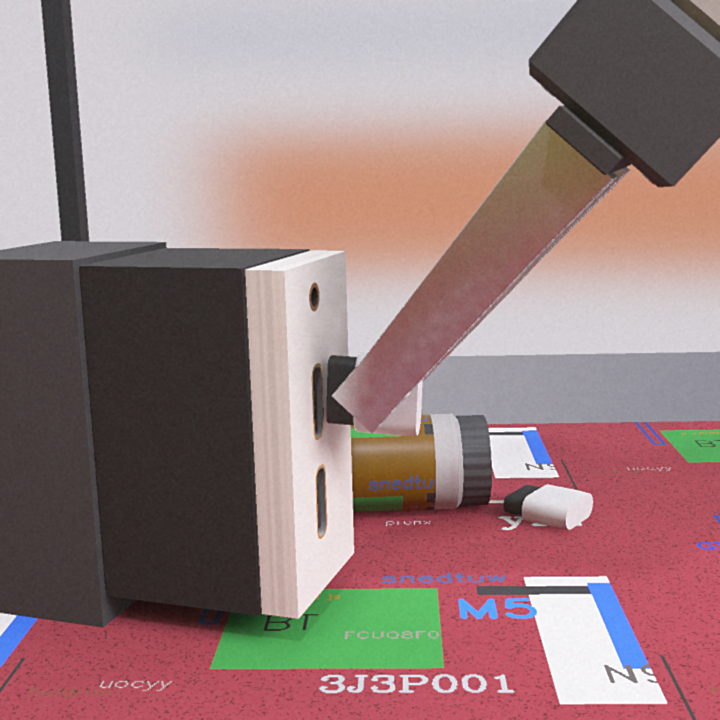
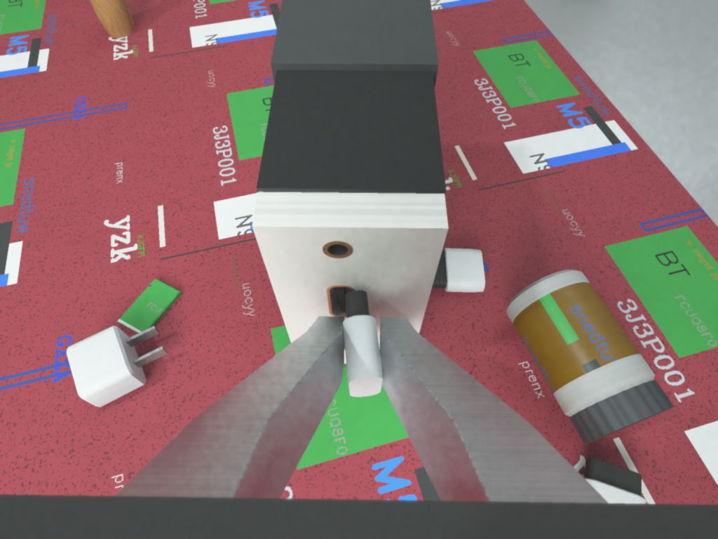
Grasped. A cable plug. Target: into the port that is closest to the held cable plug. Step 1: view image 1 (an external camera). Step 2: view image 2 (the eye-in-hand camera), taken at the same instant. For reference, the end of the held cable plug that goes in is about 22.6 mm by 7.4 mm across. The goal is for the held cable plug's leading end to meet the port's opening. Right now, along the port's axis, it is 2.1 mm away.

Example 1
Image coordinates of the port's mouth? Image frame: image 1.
(317, 401)
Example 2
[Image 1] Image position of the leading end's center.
(329, 389)
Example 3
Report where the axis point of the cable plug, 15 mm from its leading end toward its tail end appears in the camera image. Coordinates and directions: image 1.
(374, 392)
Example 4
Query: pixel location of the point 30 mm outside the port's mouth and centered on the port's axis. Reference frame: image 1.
(407, 406)
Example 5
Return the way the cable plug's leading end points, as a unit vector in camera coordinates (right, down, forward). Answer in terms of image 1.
[-0.98, -0.07, 0.19]
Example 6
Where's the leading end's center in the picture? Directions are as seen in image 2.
(356, 303)
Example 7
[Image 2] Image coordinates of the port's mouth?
(341, 302)
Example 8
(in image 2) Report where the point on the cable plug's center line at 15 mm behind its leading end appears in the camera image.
(360, 344)
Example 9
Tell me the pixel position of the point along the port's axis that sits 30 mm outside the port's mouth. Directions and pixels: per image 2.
(338, 383)
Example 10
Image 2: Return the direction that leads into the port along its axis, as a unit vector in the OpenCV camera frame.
[0.01, -0.85, 0.52]
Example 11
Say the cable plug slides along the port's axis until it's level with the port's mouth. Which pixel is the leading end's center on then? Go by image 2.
(356, 298)
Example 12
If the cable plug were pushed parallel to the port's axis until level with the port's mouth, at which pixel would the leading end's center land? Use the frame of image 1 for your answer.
(323, 388)
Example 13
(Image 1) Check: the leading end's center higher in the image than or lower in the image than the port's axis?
higher
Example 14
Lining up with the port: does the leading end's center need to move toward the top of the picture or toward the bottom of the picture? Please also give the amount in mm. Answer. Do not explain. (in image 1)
down, 4.2 mm
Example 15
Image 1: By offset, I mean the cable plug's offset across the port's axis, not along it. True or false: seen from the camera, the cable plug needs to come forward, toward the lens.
True
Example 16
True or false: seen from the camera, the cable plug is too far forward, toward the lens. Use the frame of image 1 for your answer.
False
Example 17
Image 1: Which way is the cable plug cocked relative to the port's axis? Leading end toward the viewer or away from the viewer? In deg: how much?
toward, 7 deg
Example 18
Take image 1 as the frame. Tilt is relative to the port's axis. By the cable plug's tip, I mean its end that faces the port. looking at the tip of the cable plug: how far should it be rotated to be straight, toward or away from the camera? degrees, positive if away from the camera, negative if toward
+7°
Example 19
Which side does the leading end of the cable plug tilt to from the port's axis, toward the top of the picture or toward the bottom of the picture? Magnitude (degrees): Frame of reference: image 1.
up, 2 deg
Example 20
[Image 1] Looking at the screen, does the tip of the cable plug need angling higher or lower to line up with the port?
Lower
